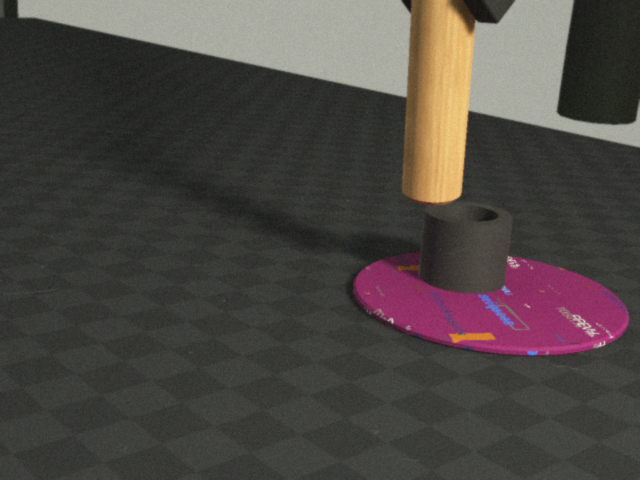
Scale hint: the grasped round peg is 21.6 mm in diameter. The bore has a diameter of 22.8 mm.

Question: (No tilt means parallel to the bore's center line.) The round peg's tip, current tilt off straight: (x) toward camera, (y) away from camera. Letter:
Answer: y
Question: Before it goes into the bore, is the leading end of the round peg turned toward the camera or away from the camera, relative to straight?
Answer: away
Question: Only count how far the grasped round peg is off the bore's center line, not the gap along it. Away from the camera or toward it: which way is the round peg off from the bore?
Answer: toward
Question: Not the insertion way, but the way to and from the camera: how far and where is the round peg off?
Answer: 13.8 mm too close to the camera
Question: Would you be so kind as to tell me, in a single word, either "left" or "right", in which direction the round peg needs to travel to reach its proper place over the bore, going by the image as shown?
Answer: right
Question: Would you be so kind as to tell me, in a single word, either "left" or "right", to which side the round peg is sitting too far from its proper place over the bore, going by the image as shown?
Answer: left
